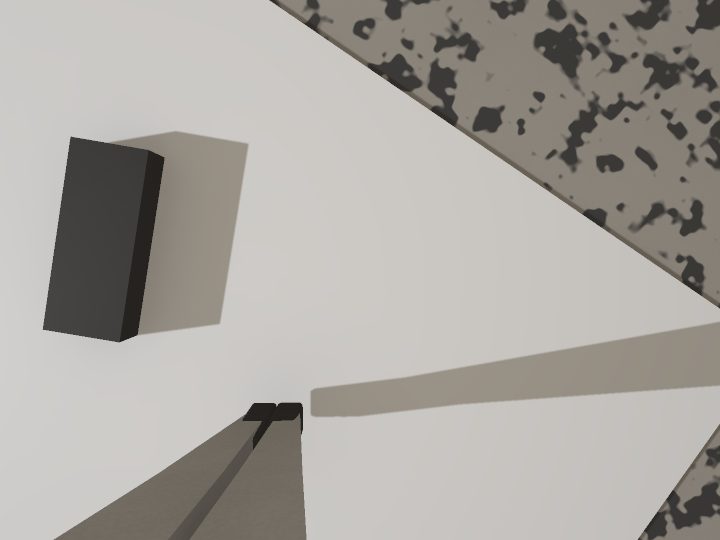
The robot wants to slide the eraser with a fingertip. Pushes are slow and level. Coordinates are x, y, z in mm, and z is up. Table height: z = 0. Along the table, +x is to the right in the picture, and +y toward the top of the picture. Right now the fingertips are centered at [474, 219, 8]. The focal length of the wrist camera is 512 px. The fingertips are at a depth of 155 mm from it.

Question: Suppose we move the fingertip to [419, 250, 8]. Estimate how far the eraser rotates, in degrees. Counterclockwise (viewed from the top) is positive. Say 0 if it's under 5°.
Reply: -27
